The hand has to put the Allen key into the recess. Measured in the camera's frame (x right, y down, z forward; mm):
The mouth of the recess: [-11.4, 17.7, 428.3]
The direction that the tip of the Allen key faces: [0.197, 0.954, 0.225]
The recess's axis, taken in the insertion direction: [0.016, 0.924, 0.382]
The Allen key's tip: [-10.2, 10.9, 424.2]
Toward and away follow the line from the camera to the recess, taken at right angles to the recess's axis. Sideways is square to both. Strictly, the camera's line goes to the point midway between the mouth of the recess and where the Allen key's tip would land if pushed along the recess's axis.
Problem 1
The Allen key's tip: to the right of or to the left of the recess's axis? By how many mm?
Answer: Right, 1.2 mm
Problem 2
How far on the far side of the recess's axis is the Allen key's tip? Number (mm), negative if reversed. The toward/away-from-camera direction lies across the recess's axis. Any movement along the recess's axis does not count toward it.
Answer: -1.2
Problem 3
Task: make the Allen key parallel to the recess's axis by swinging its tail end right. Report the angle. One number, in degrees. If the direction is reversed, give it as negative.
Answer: 10
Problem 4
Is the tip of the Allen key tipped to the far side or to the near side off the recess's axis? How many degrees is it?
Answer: Near side, 10°
